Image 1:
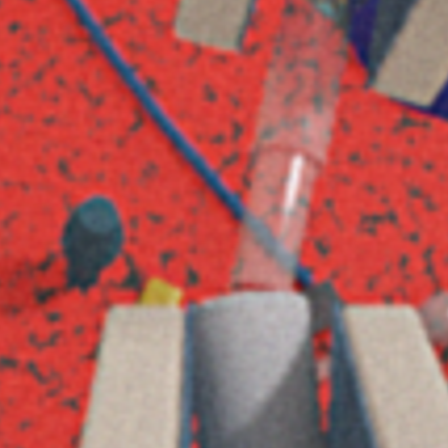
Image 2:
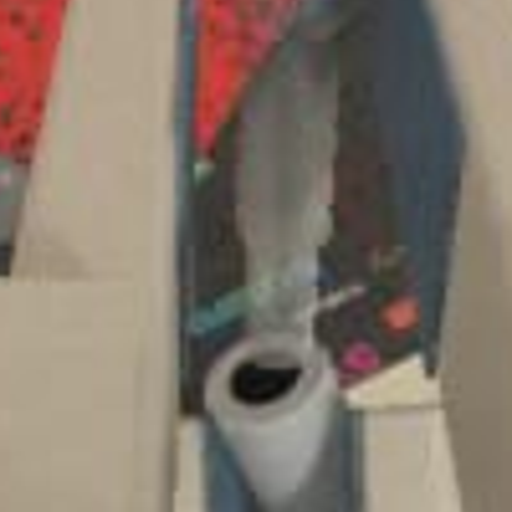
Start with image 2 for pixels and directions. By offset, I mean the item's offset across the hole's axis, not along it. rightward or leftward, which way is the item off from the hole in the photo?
rightward
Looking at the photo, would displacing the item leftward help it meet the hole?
Yes
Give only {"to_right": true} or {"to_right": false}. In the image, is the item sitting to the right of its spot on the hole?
{"to_right": true}
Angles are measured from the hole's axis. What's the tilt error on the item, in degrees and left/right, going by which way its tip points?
18.7° left
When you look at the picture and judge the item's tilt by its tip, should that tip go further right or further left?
The tip should go further right.
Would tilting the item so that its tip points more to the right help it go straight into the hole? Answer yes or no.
yes
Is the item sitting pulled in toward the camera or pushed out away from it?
Pushed out away from the camera, 1 mm.
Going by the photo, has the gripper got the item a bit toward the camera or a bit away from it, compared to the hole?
A bit away from the camera, 1 mm.
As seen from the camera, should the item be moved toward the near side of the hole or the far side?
near
